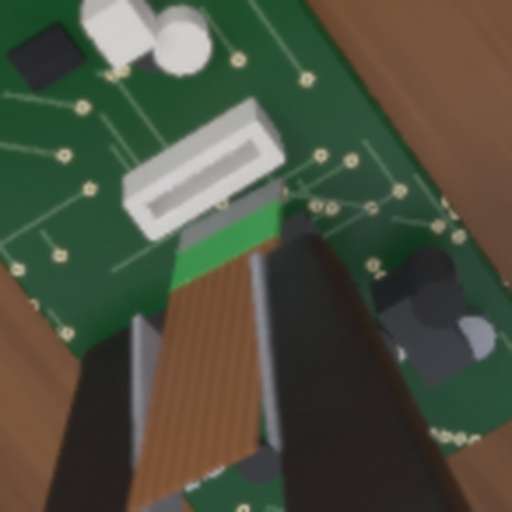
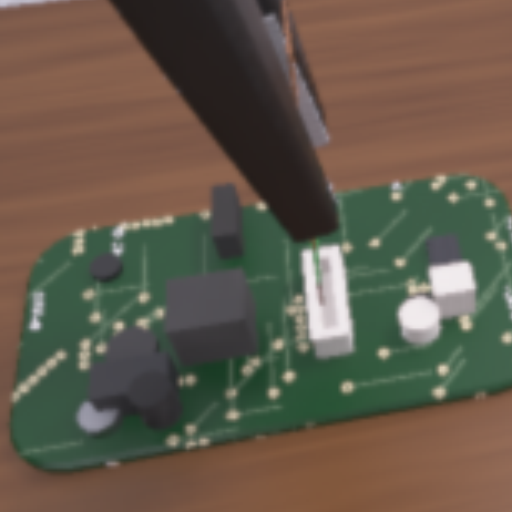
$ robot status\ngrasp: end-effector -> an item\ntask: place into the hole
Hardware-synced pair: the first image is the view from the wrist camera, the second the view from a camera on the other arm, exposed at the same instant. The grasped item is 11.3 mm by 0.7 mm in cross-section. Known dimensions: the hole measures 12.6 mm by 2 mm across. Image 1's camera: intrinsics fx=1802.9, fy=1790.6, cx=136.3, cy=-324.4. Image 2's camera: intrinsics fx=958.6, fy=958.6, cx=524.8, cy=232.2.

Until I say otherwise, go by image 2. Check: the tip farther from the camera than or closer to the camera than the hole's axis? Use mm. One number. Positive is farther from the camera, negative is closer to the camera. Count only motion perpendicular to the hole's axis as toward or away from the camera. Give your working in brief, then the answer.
Image 2: tip at (318, 275), hole at (325, 291)
Image 1: tip at (233, 207), hole at (204, 181)
Let g be the gap along the axis, d the offset away from image 2's camera, and s the offset to the right in image 2
s ≈ -0.4 mm
In image 2 it looks 2.3 mm out along the axis: 0.6 g + 0.8 d = 2.3
In image 1 it looks 2.5 mm across the axis (right is positive): -0.82 d - 0.57 s = 2.5
Solving: g = 7.5 mm, d = -2.8 mm
Answer: -2.8

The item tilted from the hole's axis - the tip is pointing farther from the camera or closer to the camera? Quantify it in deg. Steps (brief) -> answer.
If it were straight, the item would be seen about 38° from end-on
It's seen about 45° from end-on
Its back end leans 45 - 38 = 7° farther from the camera, so its tip points closer to the camera
Answer: closer, 7°

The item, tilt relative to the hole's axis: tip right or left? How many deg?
left, 5°
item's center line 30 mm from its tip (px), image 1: (203, 403)
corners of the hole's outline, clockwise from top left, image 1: (145, 206), (251, 141), (263, 156), (156, 221)
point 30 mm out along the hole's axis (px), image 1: (222, 361)
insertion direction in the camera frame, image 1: [-0.01, -0.23, 0.97]
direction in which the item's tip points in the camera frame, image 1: [0.13, -0.23, 0.96]
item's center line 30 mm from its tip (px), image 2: (295, 94)
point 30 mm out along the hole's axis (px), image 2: (288, 147)
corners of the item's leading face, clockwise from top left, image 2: (313, 247), (318, 246), (324, 304), (318, 305)
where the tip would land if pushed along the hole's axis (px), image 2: (326, 306)
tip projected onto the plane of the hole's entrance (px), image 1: (228, 167)
